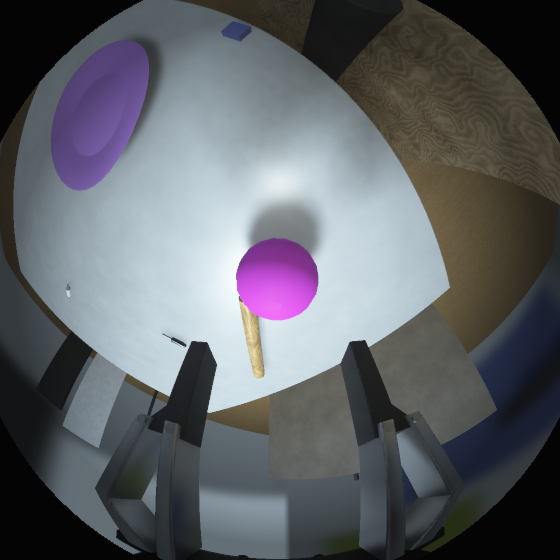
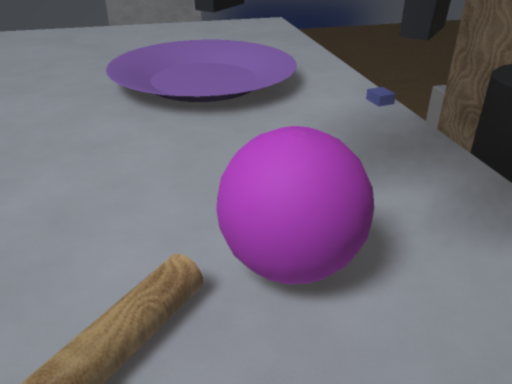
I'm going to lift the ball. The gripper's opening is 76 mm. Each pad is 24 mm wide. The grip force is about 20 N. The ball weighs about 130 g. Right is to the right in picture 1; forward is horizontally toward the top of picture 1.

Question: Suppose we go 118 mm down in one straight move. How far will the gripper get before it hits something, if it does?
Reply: About 84 mm
